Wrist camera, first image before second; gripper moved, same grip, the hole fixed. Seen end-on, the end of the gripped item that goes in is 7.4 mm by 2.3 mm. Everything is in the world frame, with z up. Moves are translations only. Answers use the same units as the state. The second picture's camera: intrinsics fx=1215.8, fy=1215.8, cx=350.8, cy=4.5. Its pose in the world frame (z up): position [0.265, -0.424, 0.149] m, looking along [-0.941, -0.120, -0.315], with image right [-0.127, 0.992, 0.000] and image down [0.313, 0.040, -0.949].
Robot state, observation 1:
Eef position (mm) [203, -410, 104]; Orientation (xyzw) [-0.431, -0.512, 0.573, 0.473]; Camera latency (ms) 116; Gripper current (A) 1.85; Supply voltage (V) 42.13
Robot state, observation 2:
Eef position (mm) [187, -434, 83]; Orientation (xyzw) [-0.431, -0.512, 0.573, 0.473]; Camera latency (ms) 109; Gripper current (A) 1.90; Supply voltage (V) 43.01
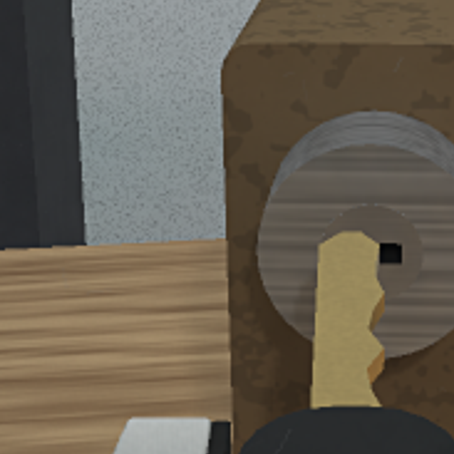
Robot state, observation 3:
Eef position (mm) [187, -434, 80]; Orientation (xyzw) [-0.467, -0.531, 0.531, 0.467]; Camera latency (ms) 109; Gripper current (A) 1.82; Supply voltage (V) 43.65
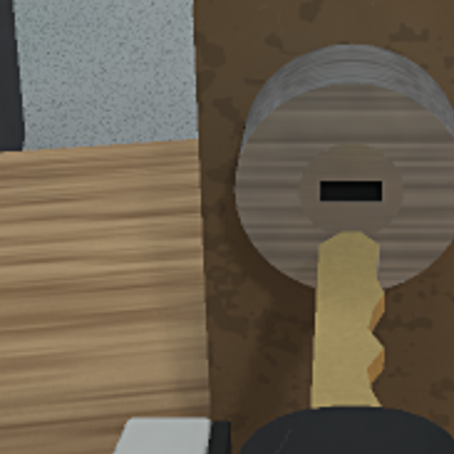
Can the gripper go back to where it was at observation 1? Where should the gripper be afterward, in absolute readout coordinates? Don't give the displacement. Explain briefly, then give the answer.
Now at [187, -434, 80]
Move by [16, 24, 24]
x: 187 + 16 = 203
y: -434 + 24 = -410
z: 80 + 24 = 104
So: [203, -410, 104]
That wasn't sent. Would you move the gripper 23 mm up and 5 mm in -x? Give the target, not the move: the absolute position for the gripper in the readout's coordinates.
[182, -434, 103]
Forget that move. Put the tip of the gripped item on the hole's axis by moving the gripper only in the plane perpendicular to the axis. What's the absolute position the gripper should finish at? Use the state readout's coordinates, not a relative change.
[187, -434, 80]
